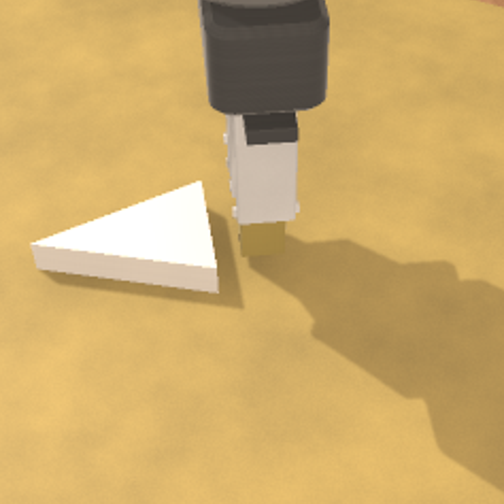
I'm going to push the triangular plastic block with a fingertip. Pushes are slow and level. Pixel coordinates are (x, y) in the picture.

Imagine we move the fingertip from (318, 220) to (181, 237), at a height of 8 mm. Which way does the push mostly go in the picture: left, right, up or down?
left

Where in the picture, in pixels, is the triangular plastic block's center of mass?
(151, 242)

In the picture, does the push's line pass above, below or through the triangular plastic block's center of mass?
Through it

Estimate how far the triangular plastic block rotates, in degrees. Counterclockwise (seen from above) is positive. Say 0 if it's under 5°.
0
